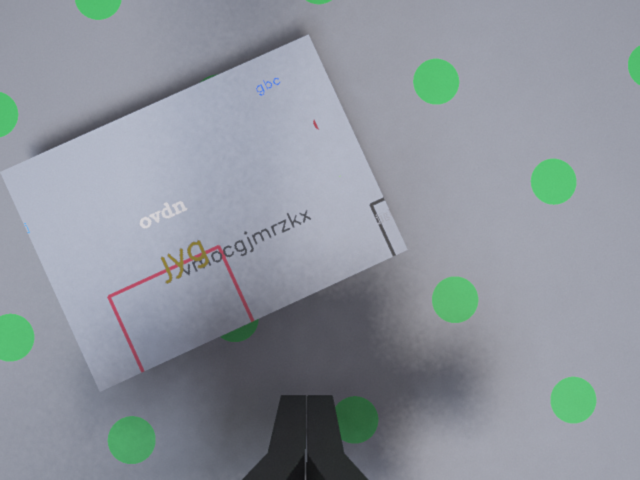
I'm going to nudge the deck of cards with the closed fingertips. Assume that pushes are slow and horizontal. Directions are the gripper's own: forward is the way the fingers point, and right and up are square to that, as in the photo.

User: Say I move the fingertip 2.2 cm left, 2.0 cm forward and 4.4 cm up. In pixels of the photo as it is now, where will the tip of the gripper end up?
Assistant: (233, 253)

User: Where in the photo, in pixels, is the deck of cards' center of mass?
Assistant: (211, 213)

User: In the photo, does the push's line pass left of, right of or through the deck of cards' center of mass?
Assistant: Through it

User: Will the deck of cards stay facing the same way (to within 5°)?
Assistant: Yes.
